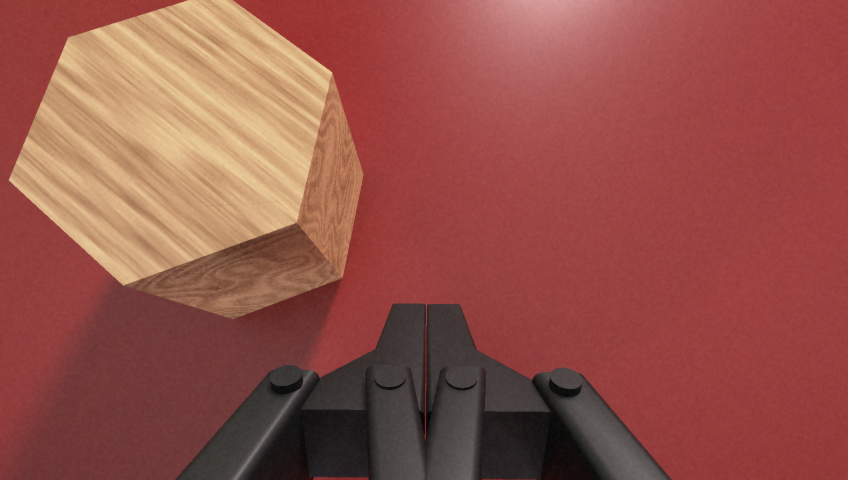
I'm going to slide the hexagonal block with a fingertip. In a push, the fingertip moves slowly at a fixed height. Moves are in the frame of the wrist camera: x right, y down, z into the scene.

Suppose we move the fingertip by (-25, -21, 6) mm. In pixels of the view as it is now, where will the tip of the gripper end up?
(309, 229)

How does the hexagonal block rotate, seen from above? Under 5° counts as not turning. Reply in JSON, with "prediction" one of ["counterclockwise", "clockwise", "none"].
{"prediction": "none"}
